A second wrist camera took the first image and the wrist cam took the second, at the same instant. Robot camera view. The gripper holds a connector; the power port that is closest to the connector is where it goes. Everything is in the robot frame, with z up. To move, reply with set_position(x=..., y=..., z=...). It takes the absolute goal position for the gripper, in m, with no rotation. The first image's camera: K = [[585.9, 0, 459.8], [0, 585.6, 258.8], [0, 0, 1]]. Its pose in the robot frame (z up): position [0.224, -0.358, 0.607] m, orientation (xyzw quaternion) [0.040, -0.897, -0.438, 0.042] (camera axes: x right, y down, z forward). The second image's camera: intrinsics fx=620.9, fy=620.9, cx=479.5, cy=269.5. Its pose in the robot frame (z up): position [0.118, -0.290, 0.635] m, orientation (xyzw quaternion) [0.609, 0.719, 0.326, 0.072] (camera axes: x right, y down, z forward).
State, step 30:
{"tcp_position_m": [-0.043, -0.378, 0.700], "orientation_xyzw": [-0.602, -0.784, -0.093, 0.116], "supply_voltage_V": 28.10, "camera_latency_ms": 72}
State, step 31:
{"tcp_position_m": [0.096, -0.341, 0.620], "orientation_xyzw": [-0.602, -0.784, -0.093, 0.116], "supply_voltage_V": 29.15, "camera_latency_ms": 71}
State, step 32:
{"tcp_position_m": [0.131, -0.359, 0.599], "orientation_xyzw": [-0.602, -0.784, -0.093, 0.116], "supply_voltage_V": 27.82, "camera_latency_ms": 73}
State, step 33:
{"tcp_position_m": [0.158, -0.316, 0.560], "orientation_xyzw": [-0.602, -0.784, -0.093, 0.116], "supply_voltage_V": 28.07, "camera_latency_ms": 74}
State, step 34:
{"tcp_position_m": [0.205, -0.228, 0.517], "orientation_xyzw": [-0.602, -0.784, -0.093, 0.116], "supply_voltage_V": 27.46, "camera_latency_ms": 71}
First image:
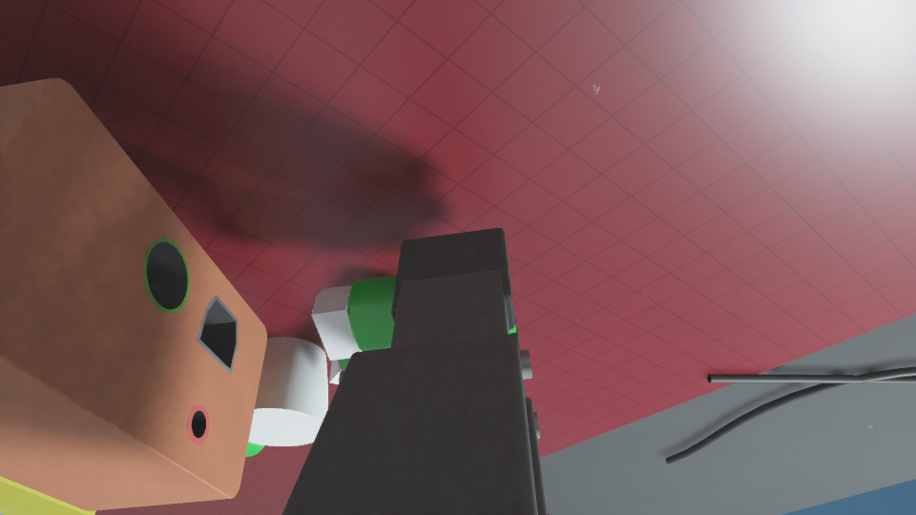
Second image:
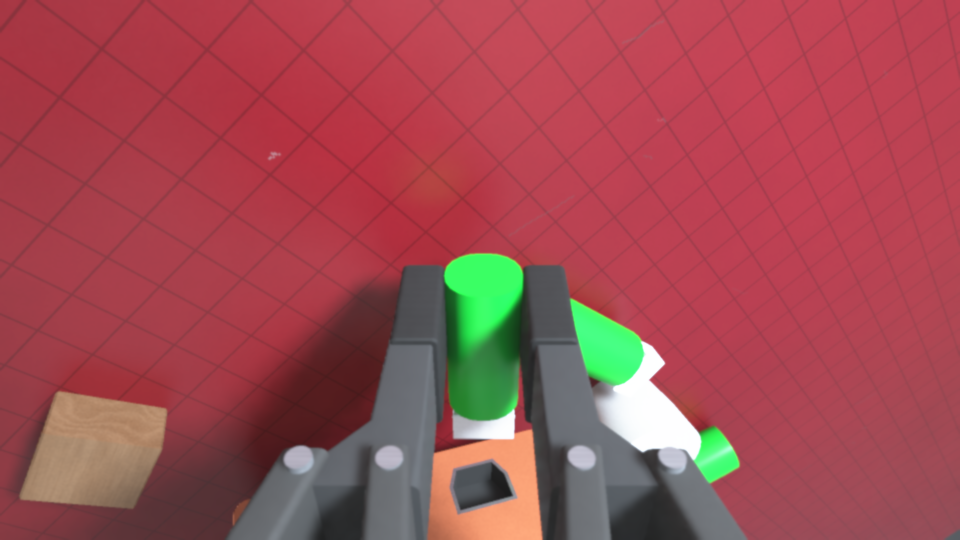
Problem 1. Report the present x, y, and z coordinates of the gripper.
[0.205, -0.228, 0.517]
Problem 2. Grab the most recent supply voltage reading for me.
27.46 V
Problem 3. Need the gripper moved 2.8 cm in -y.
set_position(x=0.205, y=-0.256, z=0.517)
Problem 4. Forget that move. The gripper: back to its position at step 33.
set_position(x=0.158, y=-0.316, z=0.560)
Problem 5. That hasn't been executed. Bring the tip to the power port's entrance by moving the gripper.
set_position(x=0.233, y=-0.221, z=0.517)
